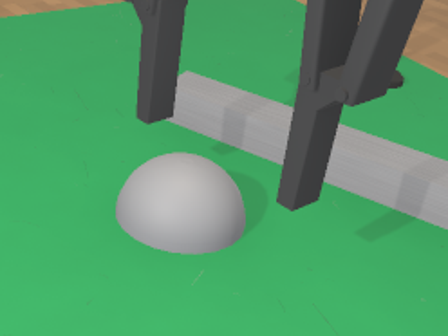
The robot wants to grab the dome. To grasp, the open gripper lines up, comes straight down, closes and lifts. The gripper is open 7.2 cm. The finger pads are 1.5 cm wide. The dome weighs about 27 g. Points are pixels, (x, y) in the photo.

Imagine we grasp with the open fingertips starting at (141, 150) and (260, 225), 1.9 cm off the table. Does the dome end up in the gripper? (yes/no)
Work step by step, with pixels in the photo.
Way in: clear.
The fingers overlap it by 0.9 cm from their tips.
They meet a corner or a slope.
That's too steep for friction to hold.
Answer: no
